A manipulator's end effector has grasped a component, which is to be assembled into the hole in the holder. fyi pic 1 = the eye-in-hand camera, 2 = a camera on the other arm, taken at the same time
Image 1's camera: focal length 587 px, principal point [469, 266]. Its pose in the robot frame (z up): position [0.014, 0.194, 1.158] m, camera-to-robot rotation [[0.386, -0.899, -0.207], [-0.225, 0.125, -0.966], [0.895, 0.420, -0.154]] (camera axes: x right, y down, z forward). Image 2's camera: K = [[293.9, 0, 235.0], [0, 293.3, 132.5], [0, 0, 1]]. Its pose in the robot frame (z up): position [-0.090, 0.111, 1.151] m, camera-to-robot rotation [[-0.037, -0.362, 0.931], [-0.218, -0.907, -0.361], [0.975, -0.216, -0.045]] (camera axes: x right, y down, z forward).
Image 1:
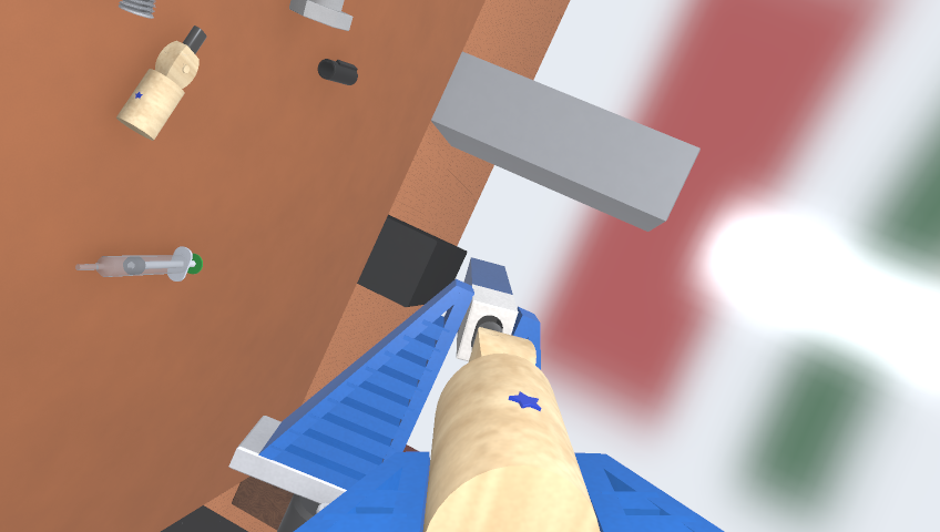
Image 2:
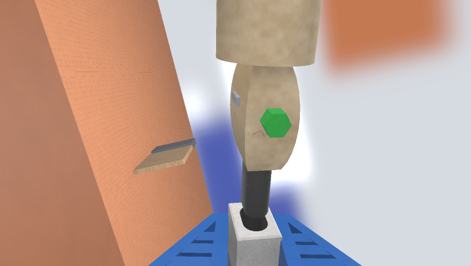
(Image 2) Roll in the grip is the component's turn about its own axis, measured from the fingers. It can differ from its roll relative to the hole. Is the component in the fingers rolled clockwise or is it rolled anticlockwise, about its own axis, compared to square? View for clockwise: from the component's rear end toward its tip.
Clockwise
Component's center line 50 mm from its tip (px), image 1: [500, 461]
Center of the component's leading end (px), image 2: [253, 206]
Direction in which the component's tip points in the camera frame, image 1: [-0.01, -0.22, 0.97]
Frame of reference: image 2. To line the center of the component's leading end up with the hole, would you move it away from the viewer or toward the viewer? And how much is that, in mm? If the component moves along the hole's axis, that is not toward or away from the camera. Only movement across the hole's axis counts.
Away, 0.1 mm
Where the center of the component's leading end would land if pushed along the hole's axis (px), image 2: [253, 218]
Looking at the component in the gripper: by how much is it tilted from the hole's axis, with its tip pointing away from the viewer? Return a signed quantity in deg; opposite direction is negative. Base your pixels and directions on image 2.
-0.3
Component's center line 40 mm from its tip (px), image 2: [265, 42]
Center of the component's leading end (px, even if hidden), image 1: [487, 341]
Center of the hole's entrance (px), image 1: [486, 336]
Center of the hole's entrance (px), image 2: [253, 217]
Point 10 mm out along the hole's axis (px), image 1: [488, 351]
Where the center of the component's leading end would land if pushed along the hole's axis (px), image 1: [486, 336]
